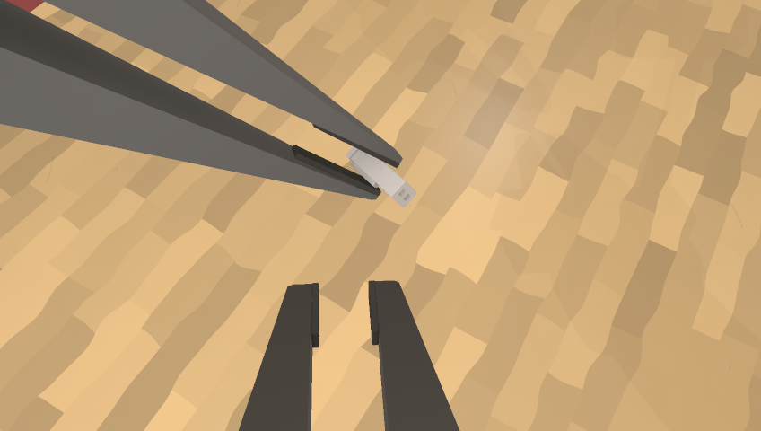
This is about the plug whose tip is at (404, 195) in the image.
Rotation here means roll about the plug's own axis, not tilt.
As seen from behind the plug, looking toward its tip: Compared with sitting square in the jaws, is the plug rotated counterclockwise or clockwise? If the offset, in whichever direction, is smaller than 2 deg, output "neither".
counterclockwise
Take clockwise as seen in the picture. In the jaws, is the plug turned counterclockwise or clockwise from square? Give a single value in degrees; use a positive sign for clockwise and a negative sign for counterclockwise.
17
